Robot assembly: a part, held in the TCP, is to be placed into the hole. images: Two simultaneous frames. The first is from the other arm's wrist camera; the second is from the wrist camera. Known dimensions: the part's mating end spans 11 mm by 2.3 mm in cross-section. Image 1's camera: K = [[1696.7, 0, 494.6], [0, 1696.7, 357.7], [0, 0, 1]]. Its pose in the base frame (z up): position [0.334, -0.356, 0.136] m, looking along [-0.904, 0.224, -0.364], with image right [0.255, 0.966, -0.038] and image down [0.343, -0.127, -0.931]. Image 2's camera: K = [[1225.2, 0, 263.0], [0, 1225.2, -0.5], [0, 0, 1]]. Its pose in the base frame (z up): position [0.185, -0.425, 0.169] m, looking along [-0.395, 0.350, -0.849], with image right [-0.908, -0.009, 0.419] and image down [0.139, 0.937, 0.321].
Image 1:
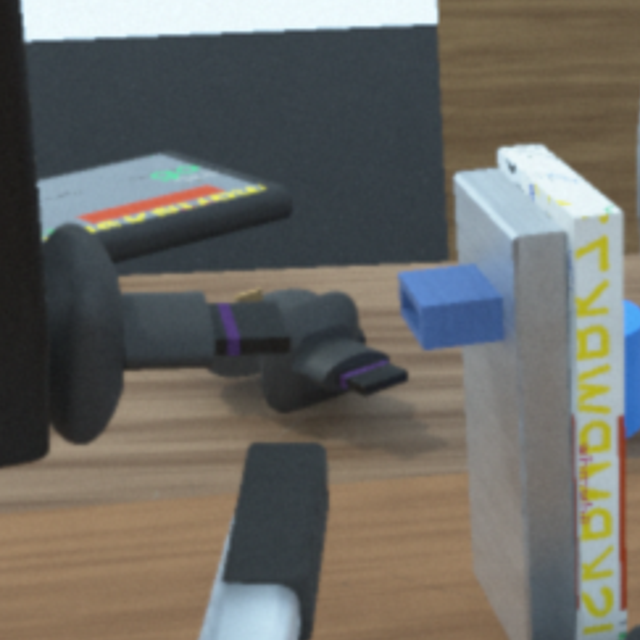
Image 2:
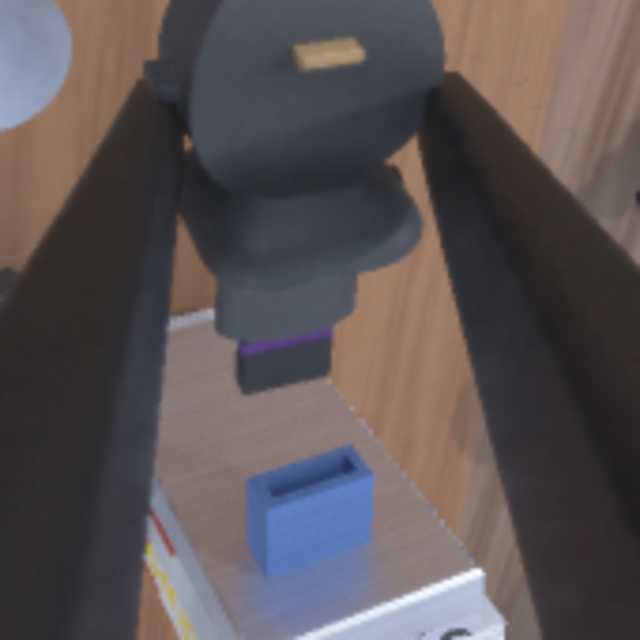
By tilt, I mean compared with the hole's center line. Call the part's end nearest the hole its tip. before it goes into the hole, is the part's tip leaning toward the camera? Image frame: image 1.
no
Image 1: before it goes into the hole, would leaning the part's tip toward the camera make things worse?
no
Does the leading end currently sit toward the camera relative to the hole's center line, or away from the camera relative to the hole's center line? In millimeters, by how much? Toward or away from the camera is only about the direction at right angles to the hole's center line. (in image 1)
Toward, 5.3 mm
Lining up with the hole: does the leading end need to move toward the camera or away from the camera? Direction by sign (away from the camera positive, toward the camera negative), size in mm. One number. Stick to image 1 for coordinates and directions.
5.3
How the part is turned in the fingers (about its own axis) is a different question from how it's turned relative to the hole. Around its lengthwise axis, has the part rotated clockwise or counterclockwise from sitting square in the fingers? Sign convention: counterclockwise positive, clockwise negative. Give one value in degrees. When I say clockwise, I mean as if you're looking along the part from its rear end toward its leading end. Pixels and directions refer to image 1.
18.7
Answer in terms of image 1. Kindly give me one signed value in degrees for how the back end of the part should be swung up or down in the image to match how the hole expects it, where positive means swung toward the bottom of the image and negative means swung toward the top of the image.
+5.4°
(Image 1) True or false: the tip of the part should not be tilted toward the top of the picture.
False
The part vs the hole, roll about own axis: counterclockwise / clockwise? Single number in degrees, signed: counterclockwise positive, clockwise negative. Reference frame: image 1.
-5.2
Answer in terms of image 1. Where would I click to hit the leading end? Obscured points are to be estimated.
x=283, y=326
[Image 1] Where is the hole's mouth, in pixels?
x=410, y=310
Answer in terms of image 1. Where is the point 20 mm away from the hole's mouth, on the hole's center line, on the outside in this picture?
x=258, y=329
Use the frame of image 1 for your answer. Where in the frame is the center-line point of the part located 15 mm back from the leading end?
x=162, y=330
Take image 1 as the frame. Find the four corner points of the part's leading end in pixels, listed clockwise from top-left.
x=277, y=302, x=290, y=336, x=290, y=352, x=276, y=318
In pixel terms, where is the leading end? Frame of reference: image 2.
x=282, y=379
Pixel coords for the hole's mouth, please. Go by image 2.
x=310, y=476
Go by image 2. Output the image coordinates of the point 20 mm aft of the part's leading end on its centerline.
x=290, y=241
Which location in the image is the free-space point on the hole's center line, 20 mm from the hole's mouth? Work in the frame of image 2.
x=314, y=341
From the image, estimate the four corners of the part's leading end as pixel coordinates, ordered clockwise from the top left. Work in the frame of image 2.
x=237, y=382, x=320, y=363, x=327, y=376, x=243, y=396
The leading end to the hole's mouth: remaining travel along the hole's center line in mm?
17.3 mm
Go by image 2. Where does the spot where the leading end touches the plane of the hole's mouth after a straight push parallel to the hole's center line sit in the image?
x=280, y=497
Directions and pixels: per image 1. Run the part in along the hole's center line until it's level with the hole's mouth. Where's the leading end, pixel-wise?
x=418, y=310
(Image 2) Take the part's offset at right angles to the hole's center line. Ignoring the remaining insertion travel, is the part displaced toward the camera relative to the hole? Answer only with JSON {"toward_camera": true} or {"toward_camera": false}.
{"toward_camera": true}
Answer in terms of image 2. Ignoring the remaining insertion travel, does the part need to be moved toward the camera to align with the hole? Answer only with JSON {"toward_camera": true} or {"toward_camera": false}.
{"toward_camera": false}
